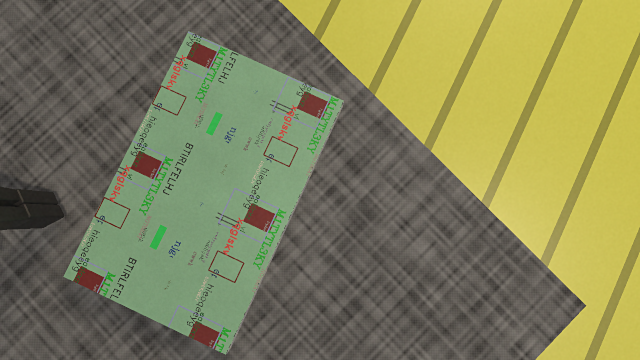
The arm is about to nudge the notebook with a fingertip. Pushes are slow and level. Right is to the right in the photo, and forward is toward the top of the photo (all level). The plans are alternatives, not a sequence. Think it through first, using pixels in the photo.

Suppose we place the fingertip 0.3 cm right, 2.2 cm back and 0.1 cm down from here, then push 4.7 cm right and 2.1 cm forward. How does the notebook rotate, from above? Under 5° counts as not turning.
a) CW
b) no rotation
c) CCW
Center of mass: (209, 187)
Path: (53, 250) to (142, 212)
Looking along the push, its line passes 0.3 cm left of the center of mass.
The fingertip meets that side 49° from head-on, so it slides along it, and the force ends up right of the center of mass.
That turns it counterclockwise.
Answer: c

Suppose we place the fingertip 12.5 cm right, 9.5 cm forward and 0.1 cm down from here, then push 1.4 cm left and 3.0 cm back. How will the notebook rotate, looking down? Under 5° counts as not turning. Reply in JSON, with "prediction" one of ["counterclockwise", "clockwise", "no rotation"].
Center of mass: (209, 187)
Path: (280, 40) to (255, 93)
The line of the push goes through the center of mass.
That leaves almost no lever to turn it.
Answer: {"prediction": "no rotation"}

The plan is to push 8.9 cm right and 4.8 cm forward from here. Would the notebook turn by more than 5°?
Center of mass: (209, 187)
Path: (47, 210) to (215, 123)
Looking along the push, its line passes 3.0 cm left of the center of mass.
Pushing on the left turns it clockwise.
Answer: Yes.

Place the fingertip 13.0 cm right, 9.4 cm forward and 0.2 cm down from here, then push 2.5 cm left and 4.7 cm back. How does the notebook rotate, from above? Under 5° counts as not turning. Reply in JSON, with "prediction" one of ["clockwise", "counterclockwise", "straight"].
Center of mass: (209, 187)
Path: (289, 43) to (244, 124)
The line of the push goes through the center of mass.
That leaves almost no lever to turn it.
Answer: {"prediction": "straight"}

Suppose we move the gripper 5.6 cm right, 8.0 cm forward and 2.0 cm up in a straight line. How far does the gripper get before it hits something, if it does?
Path of the gripper's tip: (47, 210) to (141, 52)
Height above the table: 0.8 cm to 2.8 cm
Nothing is in the way.
Answer: All the way

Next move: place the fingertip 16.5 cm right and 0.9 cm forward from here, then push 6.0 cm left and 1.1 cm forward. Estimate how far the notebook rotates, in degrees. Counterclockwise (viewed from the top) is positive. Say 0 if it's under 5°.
Center of mass: (209, 187)
Path: (353, 193) to (242, 172)
Looking along the push, its line passes 1.1 cm right of the center of mass.
Pushing on the right turns it counterclockwise.
Answer: 12
